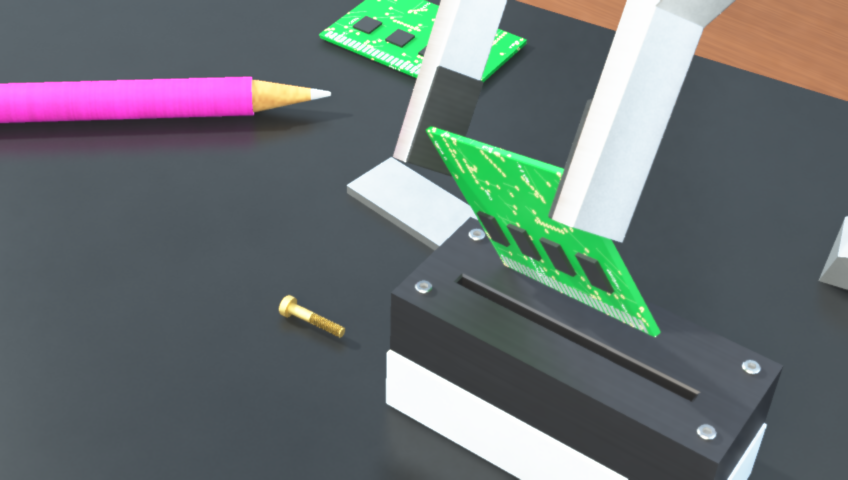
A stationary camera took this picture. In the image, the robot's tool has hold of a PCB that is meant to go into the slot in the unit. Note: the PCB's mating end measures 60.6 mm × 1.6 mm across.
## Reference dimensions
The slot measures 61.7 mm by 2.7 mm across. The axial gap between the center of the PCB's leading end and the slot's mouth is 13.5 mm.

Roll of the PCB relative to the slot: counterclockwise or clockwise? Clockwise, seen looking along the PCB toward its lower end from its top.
clockwise
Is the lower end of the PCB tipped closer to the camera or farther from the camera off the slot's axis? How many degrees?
closer, 7°
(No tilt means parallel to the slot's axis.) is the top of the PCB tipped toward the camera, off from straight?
no
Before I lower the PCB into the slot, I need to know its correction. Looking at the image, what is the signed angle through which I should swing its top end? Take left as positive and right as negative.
-32°
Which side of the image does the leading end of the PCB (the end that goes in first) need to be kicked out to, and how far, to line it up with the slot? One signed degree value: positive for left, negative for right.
32°
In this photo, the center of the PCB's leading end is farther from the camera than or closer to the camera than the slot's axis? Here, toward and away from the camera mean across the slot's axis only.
closer
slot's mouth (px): (572, 334)
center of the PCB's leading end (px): (575, 296)
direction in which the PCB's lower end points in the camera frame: [0.47, 0.77, 0.44]
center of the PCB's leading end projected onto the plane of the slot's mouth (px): (569, 338)
